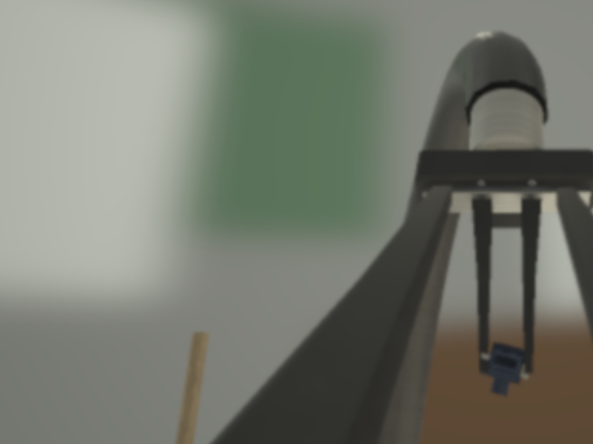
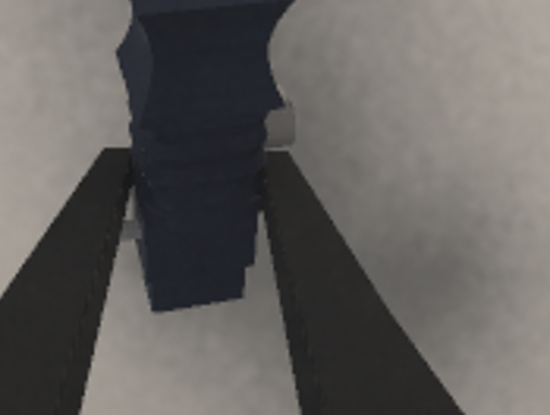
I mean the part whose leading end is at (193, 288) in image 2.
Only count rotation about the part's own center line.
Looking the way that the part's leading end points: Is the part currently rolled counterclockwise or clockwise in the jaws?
counterclockwise
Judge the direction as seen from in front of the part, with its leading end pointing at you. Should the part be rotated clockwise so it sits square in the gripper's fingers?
no
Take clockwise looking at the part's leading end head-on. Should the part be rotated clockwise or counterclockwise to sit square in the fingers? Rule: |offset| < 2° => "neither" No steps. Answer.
counterclockwise
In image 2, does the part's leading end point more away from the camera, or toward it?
away
